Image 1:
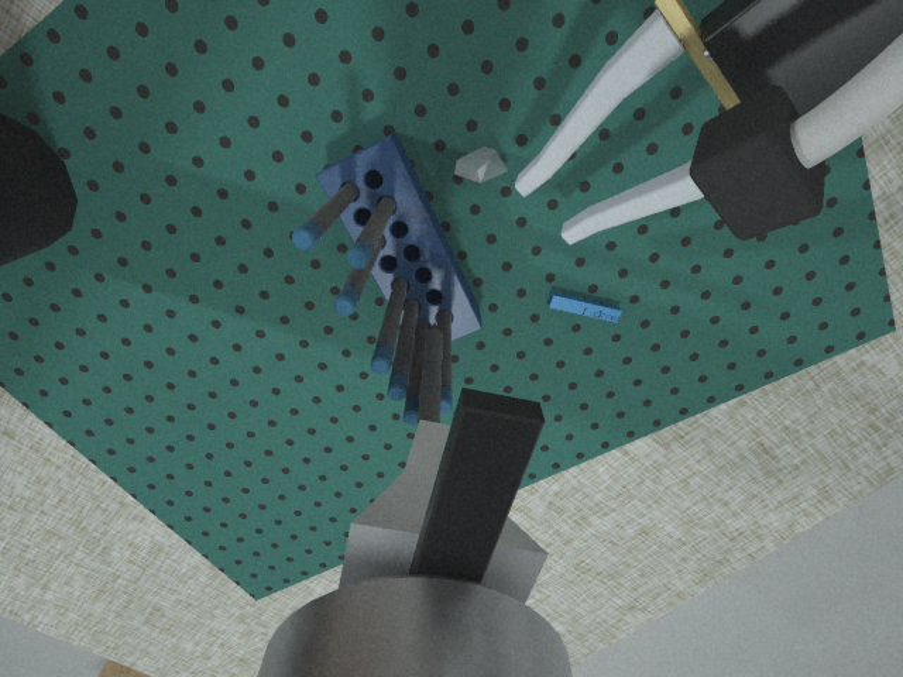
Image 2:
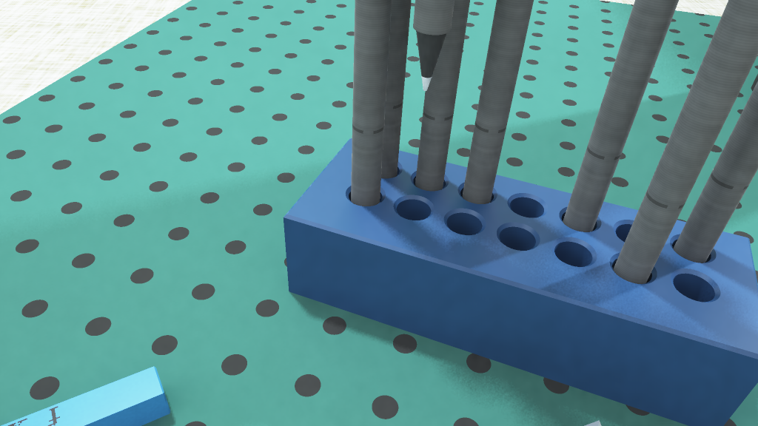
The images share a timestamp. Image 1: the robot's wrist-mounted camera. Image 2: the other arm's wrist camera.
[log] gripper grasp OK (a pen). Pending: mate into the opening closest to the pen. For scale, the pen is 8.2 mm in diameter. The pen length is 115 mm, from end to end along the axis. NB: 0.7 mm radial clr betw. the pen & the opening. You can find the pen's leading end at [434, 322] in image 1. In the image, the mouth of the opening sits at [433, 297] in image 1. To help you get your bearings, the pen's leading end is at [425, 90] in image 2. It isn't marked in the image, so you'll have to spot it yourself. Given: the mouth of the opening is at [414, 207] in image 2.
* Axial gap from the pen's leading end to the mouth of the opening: 35.9 mm
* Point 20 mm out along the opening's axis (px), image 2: [420, 145]
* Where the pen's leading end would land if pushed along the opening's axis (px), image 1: [436, 296]
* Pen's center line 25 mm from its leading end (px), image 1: [433, 345]
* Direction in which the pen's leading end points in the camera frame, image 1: [-0.01, -0.46, 0.89]
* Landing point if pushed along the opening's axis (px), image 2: [412, 210]
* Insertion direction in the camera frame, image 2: [-0.05, 0.78, 0.63]
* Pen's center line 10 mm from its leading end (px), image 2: [429, 49]
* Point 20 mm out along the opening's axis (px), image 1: [432, 311]

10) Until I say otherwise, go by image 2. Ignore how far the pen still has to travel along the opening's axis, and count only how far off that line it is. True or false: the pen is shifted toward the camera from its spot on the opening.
True

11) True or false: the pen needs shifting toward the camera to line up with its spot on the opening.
False

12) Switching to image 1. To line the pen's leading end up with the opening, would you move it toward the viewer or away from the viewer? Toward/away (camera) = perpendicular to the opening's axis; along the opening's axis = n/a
Away

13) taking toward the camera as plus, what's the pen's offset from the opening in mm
+0.8 mm
